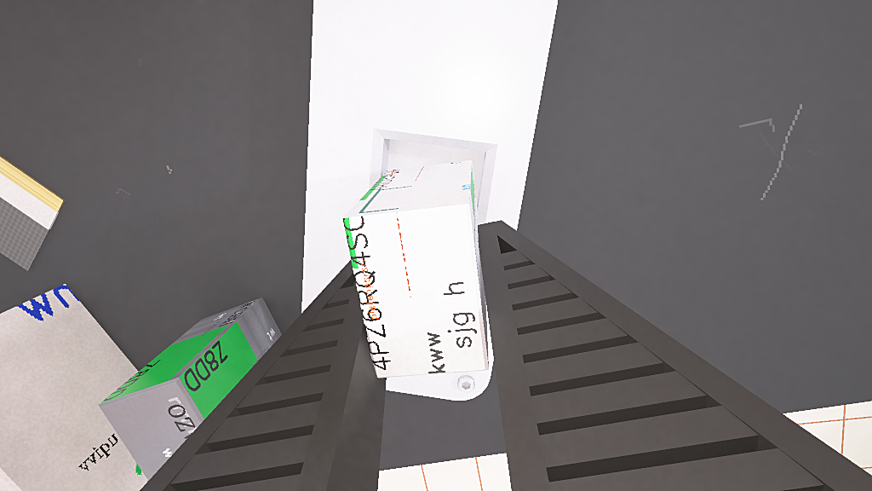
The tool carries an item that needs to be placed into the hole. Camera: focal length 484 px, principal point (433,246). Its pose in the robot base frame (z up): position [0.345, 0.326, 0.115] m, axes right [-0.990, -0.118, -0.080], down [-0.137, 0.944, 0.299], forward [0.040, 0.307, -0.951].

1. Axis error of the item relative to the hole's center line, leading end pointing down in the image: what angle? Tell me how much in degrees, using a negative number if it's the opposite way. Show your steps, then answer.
Leading end at (437,224)
30 mm back along its center line: (422,285)
If it were straight, that would be at (422,278)
The difference has a component of 6.8 px down in the image
At about 6.52 px/mm, that's 6.8 / 6.52 = 1.0 mm
Its rear end leans asin(1.0 / 30) = 2° that way, so its leading end points up in the image
Final answer: -2
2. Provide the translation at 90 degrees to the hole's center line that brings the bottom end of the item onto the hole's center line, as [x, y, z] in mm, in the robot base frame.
[3.1, 0.3, 0.0]
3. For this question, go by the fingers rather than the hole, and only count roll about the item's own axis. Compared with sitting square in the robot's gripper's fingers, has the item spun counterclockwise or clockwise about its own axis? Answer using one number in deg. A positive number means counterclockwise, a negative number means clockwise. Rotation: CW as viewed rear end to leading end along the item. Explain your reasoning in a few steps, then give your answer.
Across its leading end, its midline runs from (400,229) to (476,220)
Square in the fingers, that would run from (401,233) to (475,216)
So it's rolled about 7° clockwise
Final answer: -7
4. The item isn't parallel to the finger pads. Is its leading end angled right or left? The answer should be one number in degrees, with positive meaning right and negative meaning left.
+1
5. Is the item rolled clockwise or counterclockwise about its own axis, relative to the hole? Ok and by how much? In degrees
15 degrees counterclockwise
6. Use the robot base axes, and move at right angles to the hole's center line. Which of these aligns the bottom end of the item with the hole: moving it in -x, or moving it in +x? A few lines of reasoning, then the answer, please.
Move right ≈ -3.1 mm, along [-0.99, -0.12, 0.00]
Move down in the image ≈ 0.0 mm, along [-0.12, 0.99, 0.00]
x: -3.1 × -0.99 + 0.0 × -0.12 = 3.1 mm
Final answer: +x
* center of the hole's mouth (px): (426,215)
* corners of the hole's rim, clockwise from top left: (382,139), (486,152), (466,285), (370,271)
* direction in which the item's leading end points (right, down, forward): [0.08, -0.33, 0.94]
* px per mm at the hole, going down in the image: 4.5
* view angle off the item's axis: 17 degrees
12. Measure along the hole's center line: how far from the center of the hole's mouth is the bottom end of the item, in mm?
Can't tell exactly from nearly end-on: probably 5 to 17 mm. A look from the side would settle it.
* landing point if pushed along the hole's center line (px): (440,215)
